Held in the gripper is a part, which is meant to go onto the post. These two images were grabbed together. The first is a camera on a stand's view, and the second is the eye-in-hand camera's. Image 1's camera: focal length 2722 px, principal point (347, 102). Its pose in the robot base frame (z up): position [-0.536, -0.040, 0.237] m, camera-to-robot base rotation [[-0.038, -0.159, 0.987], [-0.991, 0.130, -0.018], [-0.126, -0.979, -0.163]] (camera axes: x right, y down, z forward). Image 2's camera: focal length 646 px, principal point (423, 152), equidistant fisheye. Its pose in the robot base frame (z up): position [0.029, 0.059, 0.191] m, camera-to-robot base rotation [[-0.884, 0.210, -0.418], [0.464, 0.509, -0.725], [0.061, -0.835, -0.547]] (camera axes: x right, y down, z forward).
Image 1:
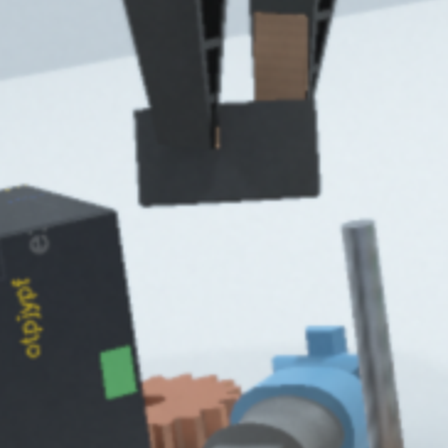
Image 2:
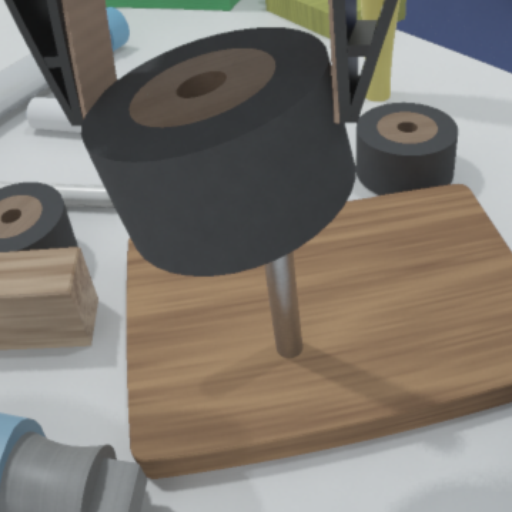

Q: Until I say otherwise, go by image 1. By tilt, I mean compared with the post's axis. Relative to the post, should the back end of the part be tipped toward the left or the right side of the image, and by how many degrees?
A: Toward the left side, 4 degrees

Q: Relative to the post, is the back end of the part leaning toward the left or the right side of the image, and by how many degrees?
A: Toward the right side, 4 degrees

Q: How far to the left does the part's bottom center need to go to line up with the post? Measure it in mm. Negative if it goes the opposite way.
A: -25.2

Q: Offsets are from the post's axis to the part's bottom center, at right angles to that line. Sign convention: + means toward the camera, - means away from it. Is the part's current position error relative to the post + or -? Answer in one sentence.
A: The error is -.

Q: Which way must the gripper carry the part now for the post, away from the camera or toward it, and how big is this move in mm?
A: Toward the camera, 11.3 mm.

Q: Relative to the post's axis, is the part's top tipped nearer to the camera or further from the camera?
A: further

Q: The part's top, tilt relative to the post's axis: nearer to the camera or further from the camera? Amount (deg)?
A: 11° further

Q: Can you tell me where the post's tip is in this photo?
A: (357, 223)

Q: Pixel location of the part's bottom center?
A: (230, 202)

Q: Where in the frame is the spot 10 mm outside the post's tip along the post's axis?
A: (351, 175)

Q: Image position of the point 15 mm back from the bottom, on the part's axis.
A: (226, 130)

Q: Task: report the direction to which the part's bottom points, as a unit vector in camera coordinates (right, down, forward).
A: [0.06, 1.00, -0.03]

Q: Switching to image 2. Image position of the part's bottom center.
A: (241, 195)

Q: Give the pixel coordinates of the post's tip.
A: (266, 133)

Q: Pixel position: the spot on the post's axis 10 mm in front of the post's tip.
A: (263, 88)

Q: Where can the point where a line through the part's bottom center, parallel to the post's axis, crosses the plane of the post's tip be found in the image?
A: (244, 222)

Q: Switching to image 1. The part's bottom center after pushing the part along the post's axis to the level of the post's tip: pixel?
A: (233, 228)

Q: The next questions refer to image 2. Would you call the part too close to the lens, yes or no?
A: Yes

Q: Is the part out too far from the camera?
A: No

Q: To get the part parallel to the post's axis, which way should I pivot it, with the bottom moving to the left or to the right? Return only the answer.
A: left

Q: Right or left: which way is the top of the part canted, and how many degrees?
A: Left, 11 degrees
